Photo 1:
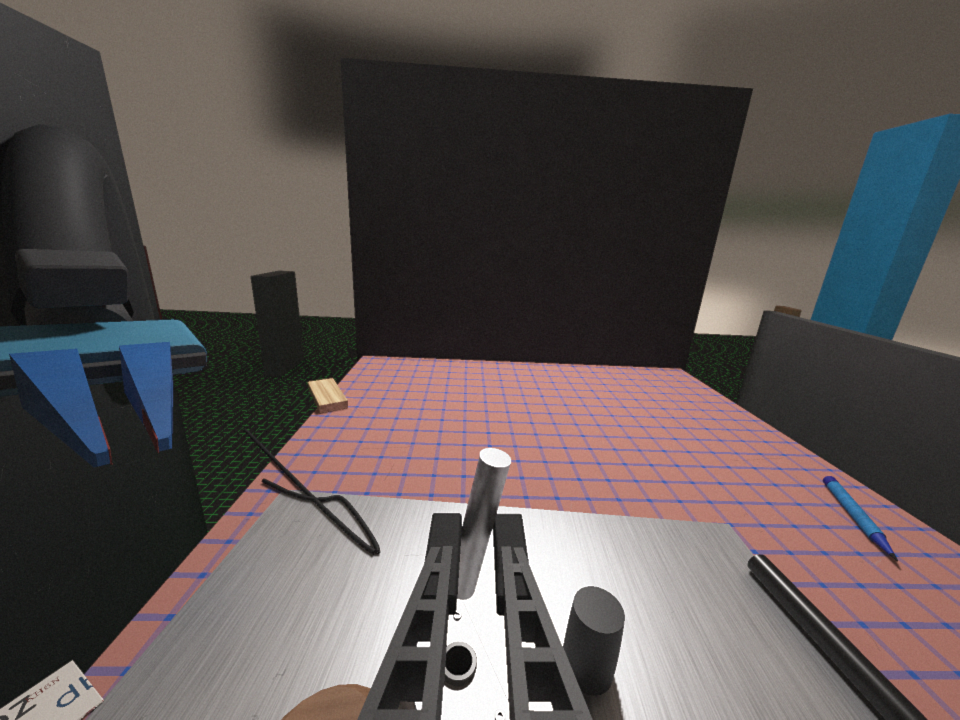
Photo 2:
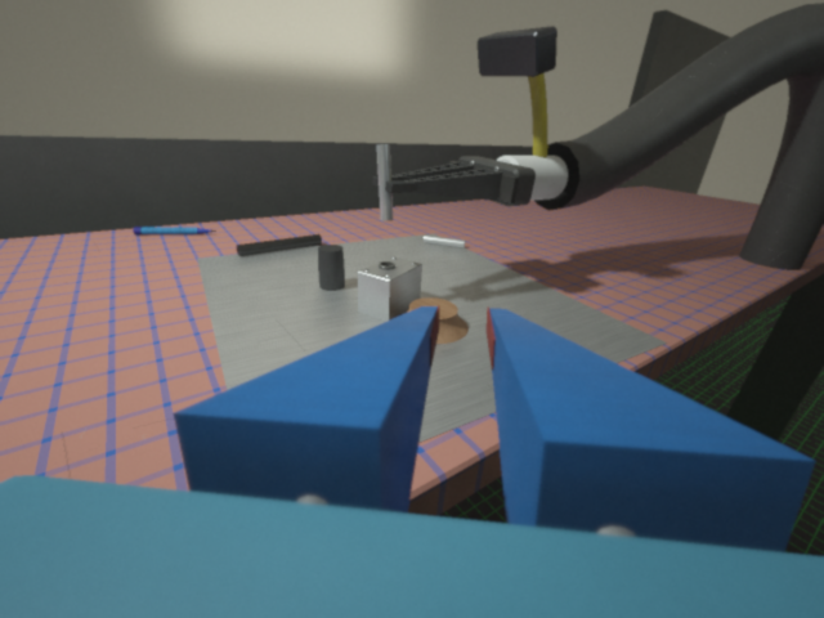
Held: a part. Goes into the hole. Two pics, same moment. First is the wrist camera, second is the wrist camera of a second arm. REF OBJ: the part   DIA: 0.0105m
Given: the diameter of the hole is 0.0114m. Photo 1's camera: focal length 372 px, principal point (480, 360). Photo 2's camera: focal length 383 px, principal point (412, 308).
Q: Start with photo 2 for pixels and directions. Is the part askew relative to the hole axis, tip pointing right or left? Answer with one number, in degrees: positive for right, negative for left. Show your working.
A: Tip at (387, 220)
50 mm back along its center line: (383, 155)
If it were straight, that would be at (388, 155)
The difference has a component of 4.9 px left
At about 1.28 px/mm, that's 4.9 / 1.28 = 3.8 mm
Its tail end leans asin(3.8 / 50) = 4° that way, so its tip points right
So: +4
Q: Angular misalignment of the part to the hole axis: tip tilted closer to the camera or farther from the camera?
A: closer
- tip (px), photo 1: (461, 587)
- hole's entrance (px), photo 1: (458, 660)
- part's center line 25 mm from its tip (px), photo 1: (475, 535)
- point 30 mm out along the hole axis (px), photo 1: (461, 605)
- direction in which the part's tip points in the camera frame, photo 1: [-0.21, 0.93, 0.31]
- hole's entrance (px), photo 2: (386, 263)
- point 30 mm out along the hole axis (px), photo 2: (387, 230)
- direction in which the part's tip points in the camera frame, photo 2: [0.03, 0.95, 0.32]
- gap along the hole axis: 38.3 mm
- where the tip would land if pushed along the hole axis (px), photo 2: (386, 264)
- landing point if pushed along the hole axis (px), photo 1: (458, 657)
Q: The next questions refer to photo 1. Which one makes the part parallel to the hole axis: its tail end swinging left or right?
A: left
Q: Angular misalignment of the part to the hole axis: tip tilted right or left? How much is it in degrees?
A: 9° left
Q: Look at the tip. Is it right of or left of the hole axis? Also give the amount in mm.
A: 0.2 mm left
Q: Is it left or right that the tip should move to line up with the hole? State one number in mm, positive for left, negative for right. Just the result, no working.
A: -0.2
